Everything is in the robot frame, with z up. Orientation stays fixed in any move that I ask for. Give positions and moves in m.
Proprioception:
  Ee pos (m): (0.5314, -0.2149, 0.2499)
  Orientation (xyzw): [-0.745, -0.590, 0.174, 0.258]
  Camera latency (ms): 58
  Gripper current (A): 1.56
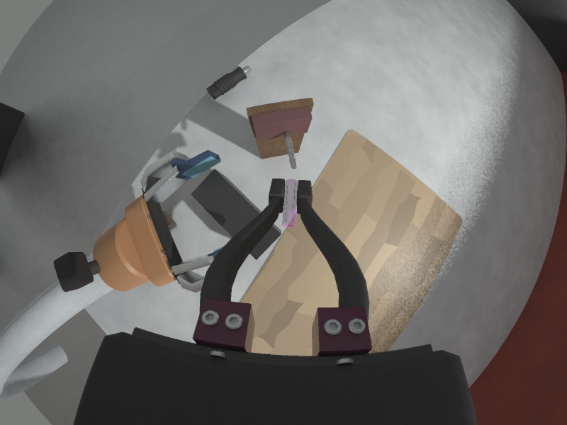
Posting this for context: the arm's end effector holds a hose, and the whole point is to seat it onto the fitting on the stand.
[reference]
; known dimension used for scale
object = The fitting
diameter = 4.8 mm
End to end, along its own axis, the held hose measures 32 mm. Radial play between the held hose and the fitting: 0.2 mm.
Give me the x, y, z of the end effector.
(0.5314, -0.2149, 0.2499)
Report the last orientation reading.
[-0.745, -0.590, 0.174, 0.258]
